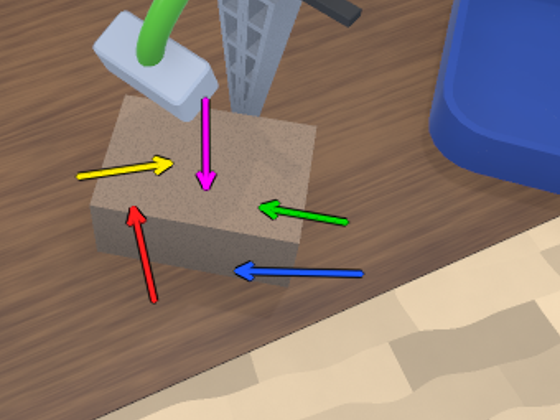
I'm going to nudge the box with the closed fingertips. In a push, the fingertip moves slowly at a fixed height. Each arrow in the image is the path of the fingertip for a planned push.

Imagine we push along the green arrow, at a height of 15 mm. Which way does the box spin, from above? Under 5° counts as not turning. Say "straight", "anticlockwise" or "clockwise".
straight
